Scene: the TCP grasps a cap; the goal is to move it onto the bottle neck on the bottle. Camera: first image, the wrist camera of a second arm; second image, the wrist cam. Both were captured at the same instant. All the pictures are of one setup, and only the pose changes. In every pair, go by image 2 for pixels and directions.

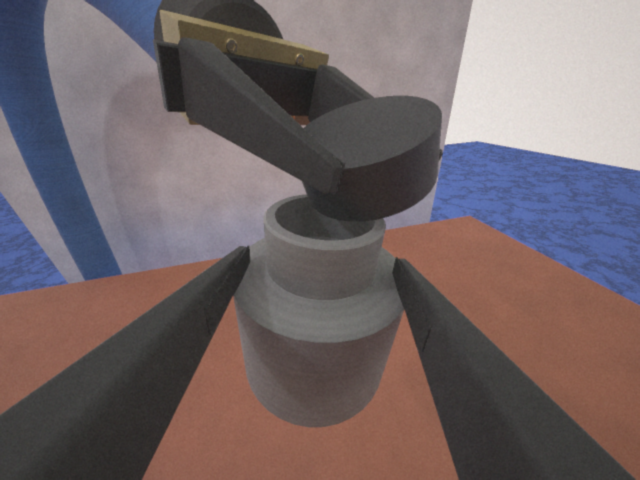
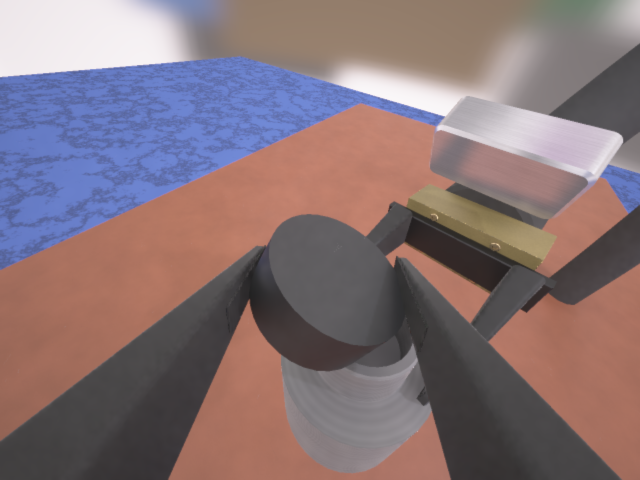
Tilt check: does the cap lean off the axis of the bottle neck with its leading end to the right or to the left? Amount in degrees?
24° left

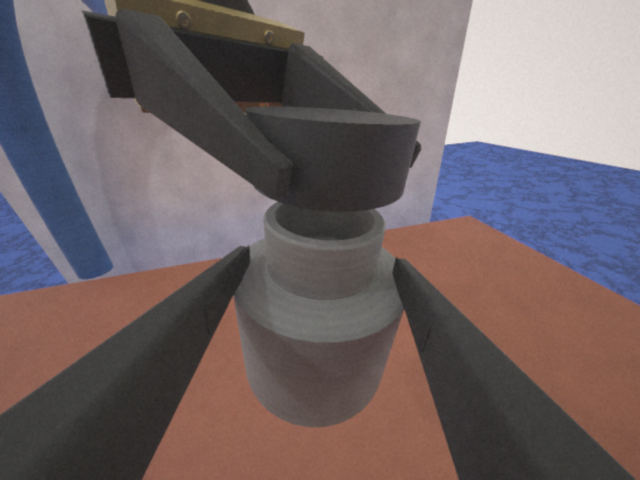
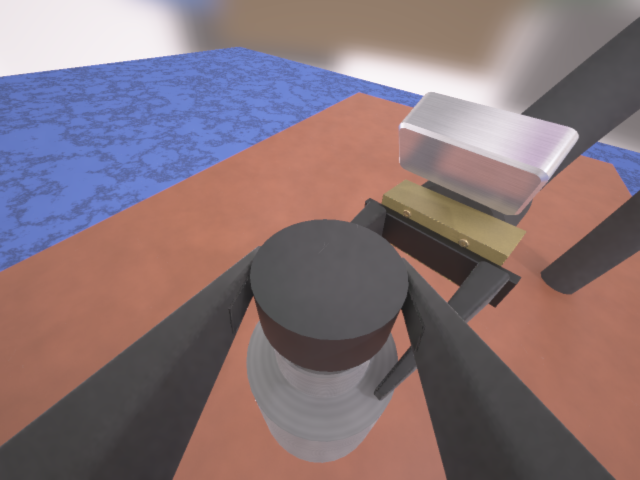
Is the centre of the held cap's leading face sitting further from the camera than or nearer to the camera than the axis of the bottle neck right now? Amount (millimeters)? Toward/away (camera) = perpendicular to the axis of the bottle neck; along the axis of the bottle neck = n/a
0.0 mm
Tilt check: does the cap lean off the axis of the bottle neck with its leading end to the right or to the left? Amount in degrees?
0°

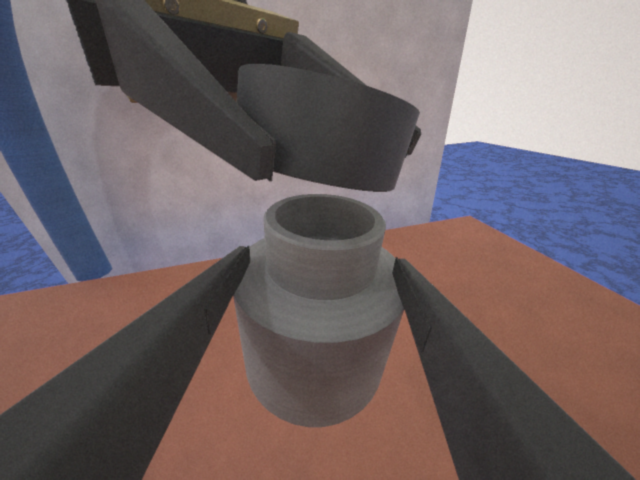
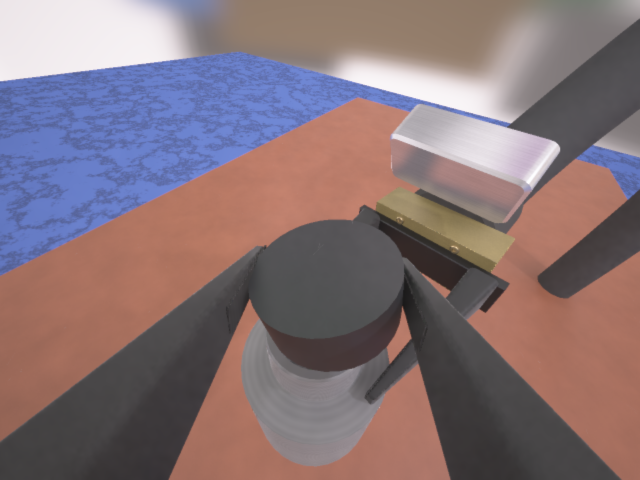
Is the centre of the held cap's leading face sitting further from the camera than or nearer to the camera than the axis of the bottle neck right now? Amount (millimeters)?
0.0 mm
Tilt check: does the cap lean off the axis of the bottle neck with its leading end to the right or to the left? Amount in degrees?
12° right

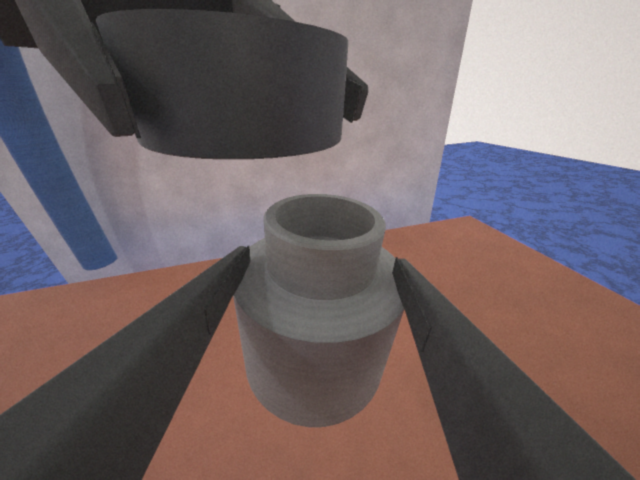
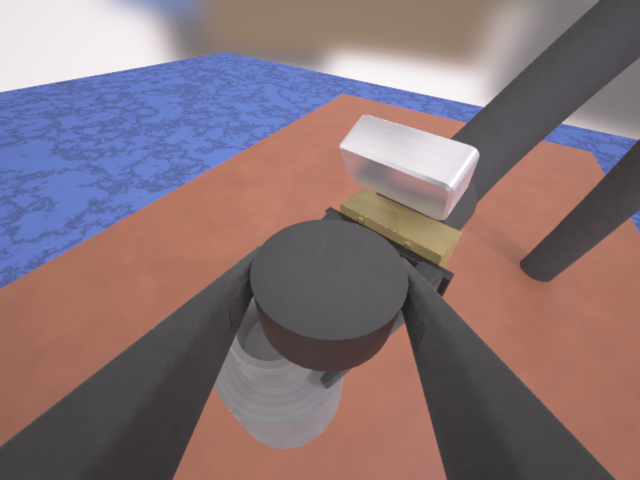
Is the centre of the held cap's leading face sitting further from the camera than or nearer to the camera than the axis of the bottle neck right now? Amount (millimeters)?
10.8 mm nearer
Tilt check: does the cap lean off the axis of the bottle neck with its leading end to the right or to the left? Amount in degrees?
2° left

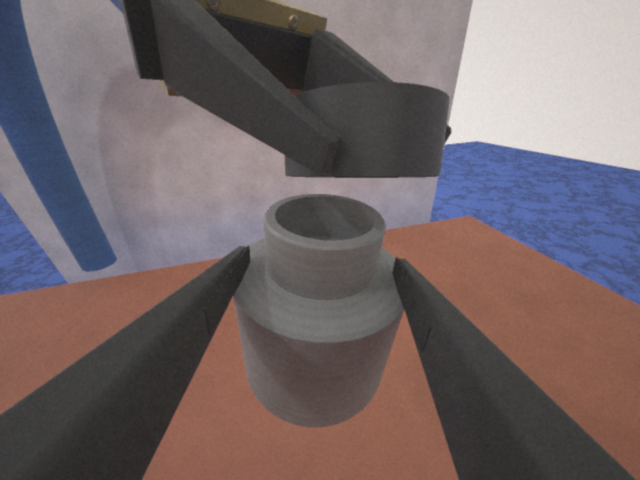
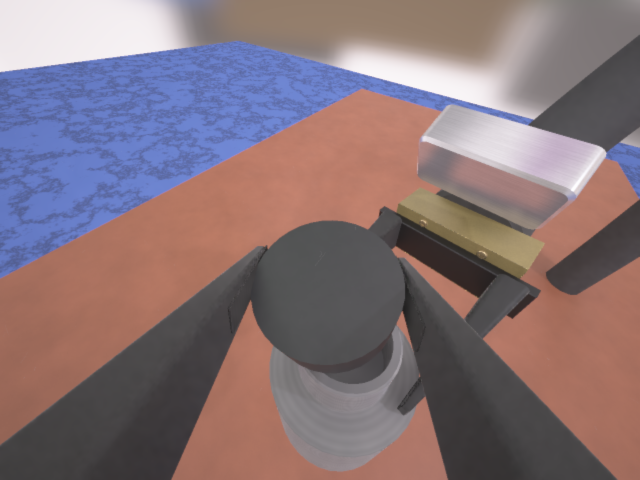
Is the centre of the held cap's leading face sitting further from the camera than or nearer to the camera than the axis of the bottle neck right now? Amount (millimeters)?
4.4 mm further
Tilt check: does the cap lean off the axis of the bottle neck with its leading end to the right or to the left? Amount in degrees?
5° right
